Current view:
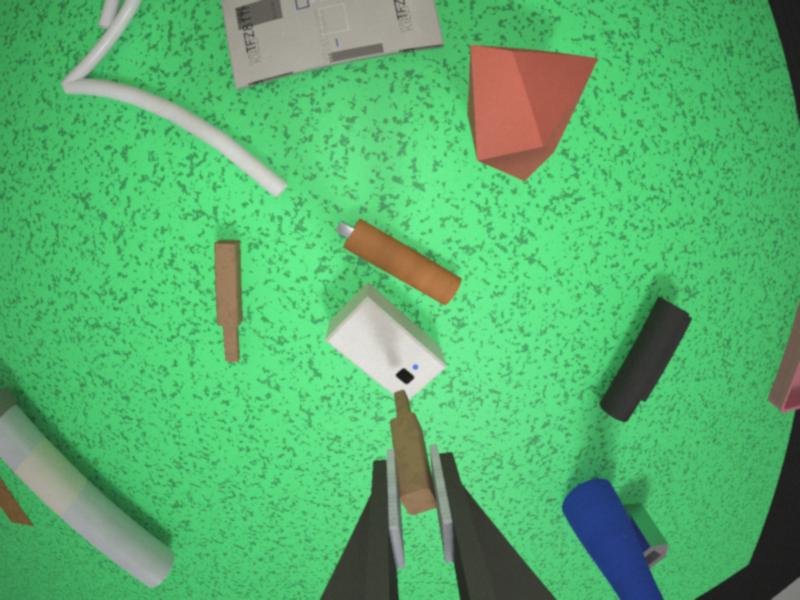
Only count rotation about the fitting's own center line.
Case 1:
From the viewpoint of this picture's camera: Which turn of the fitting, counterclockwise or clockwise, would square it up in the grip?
clockwise

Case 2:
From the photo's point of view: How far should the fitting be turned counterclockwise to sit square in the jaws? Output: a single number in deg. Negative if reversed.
-15

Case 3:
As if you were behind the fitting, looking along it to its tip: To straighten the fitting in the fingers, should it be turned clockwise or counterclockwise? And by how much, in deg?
clockwise, 15°
